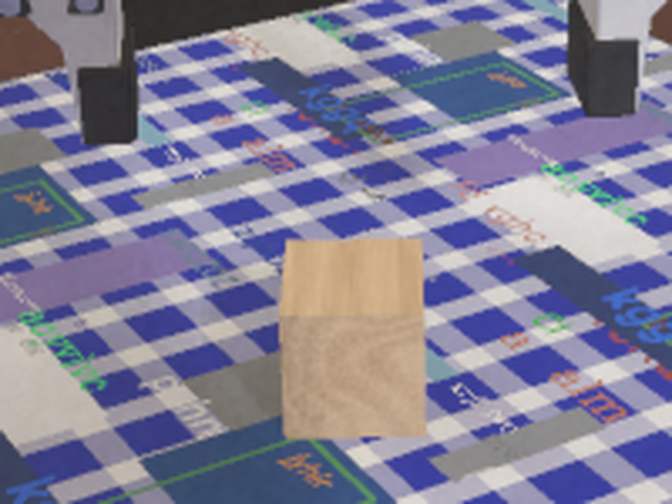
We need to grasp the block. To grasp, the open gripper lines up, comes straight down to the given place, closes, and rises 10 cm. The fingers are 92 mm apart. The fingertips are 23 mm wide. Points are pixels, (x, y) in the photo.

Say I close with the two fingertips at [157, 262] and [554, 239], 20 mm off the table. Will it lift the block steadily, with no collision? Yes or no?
No
